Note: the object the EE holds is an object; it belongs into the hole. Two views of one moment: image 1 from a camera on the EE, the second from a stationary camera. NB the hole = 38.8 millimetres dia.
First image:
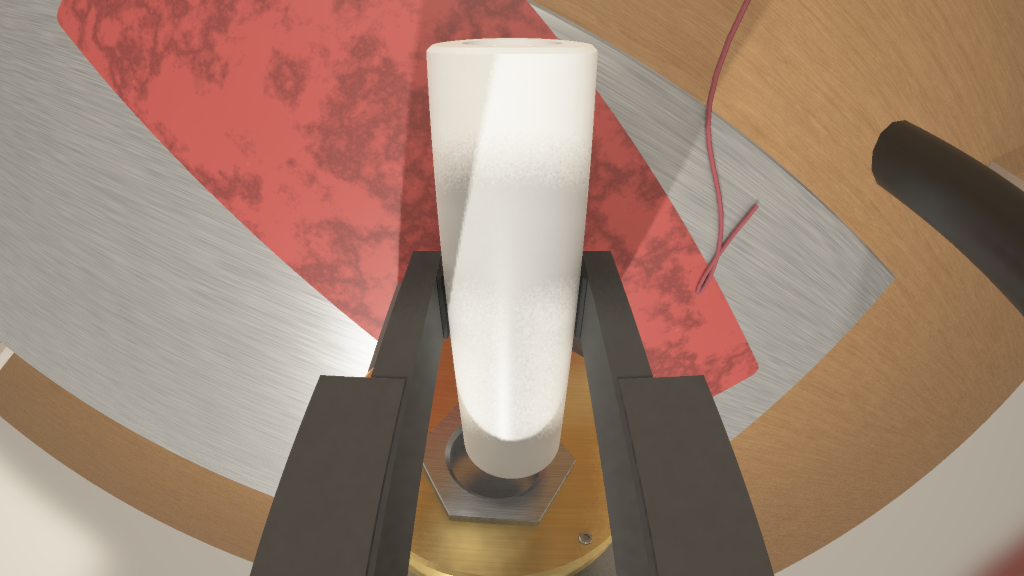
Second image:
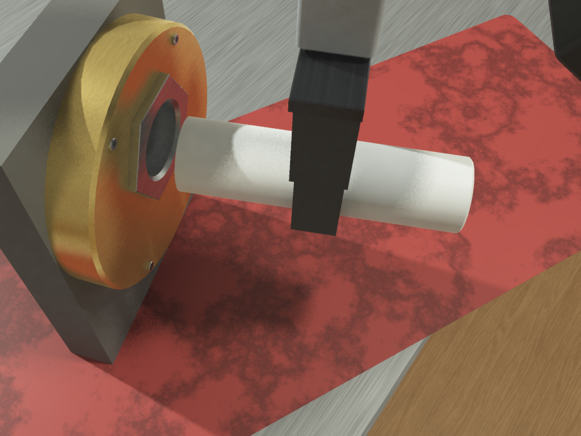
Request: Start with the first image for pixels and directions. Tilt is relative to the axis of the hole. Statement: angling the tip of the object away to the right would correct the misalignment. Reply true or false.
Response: false
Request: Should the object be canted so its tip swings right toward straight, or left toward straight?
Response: Left
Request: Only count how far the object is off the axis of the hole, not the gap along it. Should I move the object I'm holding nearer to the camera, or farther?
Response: I should move it nearer.
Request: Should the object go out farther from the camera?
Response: No
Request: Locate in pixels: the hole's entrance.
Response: [496, 455]
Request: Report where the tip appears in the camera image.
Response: [511, 438]
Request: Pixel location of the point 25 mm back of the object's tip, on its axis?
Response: [511, 397]
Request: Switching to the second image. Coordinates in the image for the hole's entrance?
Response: [164, 140]
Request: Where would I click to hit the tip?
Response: [185, 154]
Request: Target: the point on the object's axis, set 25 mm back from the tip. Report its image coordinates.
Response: [234, 161]
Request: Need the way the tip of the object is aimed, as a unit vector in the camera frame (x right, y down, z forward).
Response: [-0.99, -0.15, 0.05]
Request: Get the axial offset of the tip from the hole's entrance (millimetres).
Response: 13
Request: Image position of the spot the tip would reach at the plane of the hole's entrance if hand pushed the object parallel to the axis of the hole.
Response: [160, 147]
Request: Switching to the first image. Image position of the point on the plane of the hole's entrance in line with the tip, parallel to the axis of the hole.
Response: [508, 455]
